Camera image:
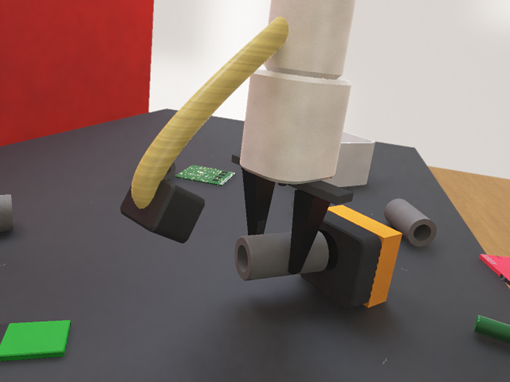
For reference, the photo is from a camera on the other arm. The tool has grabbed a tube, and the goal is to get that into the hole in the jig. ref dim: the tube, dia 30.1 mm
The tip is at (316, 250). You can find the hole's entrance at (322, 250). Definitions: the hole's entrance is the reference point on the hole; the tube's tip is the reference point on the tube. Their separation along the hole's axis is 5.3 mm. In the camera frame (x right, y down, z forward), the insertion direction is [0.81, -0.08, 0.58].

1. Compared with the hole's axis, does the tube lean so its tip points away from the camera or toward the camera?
Toward

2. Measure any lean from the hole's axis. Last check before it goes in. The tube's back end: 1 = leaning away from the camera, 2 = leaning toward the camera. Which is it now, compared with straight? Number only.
1

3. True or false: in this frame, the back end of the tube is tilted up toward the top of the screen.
True

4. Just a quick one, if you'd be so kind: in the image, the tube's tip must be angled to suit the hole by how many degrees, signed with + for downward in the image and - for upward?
-6°

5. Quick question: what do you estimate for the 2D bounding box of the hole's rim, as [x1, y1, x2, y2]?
[308, 229, 338, 271]

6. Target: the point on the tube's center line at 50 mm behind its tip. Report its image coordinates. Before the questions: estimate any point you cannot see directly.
(255, 257)

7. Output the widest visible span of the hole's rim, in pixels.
43 px

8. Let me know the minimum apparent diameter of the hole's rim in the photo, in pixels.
29 px

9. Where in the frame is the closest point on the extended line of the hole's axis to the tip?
(317, 251)

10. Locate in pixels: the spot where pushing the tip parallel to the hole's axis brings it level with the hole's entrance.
(322, 249)

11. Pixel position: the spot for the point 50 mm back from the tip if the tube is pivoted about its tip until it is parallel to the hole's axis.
(262, 263)

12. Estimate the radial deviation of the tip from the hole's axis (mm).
1.0 mm
